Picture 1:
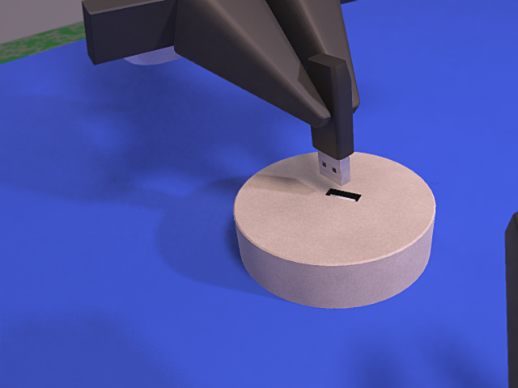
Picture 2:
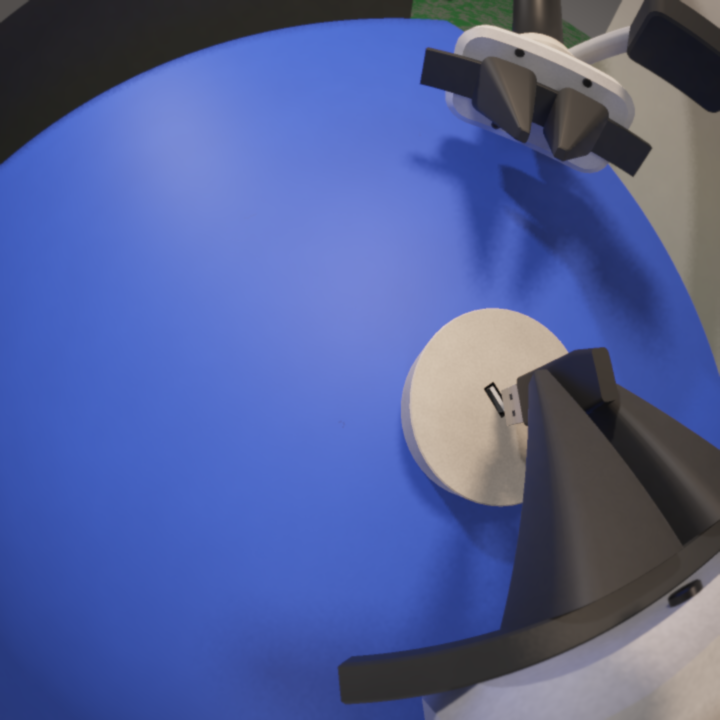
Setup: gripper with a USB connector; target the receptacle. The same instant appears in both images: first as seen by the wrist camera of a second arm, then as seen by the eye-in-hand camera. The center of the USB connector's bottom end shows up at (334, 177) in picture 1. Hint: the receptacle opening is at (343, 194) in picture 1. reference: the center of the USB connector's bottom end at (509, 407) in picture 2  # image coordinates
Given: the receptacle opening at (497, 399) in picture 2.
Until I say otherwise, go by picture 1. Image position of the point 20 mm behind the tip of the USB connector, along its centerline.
(331, 129)

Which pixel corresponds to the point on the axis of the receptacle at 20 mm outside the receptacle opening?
(342, 146)

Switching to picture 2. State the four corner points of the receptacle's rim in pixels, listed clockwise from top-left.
(482, 388), (493, 381), (511, 410), (501, 418)

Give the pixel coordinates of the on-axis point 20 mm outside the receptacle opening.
(525, 389)

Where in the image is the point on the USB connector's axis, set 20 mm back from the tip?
(544, 395)

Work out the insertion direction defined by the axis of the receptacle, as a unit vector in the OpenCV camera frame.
[-0.04, 0.26, 0.97]

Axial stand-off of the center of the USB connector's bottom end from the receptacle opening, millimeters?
6 mm

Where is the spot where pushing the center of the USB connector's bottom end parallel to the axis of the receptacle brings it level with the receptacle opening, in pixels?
(501, 409)

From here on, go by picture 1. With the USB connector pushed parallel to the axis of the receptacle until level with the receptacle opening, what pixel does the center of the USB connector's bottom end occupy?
(335, 191)

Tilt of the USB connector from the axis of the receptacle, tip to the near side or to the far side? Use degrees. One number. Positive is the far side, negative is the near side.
4

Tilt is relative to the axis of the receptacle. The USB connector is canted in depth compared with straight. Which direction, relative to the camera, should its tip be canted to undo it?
Toward the camera

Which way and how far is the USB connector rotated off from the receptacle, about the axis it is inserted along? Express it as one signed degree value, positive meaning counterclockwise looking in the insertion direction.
-25°

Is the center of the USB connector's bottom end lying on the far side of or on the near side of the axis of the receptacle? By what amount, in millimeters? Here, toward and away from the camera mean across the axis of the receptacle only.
2 mm to the far side

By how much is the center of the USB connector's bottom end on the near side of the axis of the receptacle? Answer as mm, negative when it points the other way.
-2

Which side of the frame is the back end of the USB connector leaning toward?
Left

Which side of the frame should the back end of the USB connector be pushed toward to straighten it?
Right
